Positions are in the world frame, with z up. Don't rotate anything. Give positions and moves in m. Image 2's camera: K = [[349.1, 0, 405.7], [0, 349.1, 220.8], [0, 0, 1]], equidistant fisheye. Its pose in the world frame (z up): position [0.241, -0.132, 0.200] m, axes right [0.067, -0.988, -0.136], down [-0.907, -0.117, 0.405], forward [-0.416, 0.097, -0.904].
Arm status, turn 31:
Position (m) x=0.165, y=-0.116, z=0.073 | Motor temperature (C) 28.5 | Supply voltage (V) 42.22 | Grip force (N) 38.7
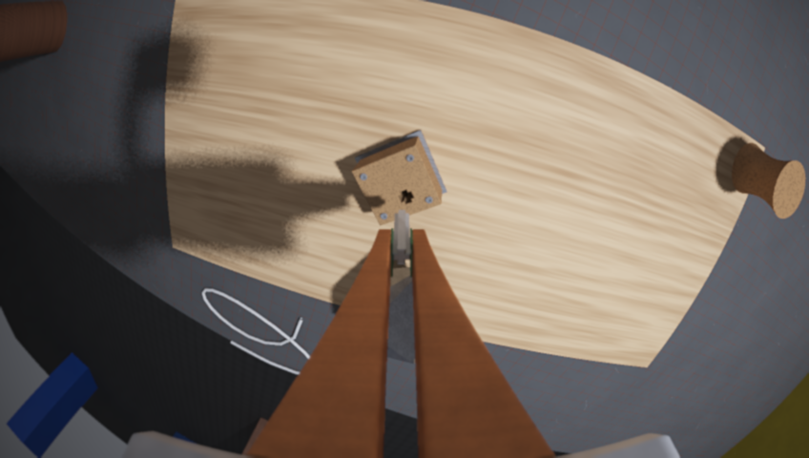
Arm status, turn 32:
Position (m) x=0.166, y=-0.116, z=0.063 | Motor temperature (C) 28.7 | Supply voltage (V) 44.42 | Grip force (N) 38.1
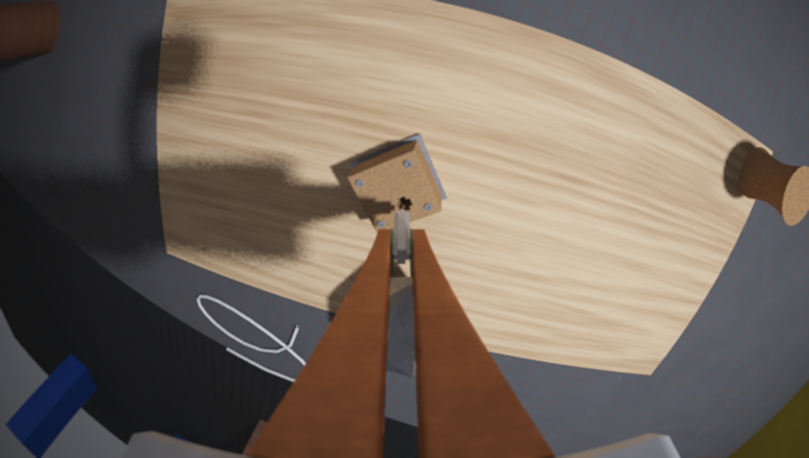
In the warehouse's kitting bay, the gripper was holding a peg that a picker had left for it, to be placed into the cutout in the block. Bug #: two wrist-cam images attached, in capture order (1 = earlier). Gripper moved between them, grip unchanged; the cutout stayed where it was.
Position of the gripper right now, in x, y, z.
x=0.166, y=-0.116, z=0.063
